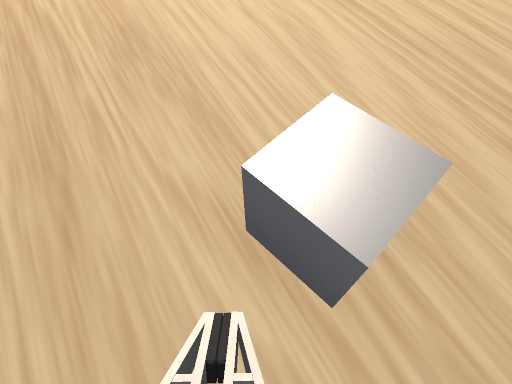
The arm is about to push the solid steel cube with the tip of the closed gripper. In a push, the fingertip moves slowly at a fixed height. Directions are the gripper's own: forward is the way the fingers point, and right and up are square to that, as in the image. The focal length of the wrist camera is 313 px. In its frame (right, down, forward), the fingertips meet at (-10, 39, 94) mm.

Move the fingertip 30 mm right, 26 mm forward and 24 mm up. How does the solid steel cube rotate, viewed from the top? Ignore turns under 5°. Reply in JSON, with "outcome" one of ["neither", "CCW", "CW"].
{"outcome": "neither"}

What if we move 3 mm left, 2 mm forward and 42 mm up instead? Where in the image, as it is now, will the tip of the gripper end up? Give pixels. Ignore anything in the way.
(206, 182)

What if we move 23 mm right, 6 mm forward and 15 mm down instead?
(297, 347)

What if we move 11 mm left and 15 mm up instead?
(183, 278)

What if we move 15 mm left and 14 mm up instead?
(168, 279)

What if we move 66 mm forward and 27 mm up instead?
(234, 183)

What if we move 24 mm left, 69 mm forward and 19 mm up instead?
(187, 197)

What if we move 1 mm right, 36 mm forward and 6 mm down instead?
(234, 276)
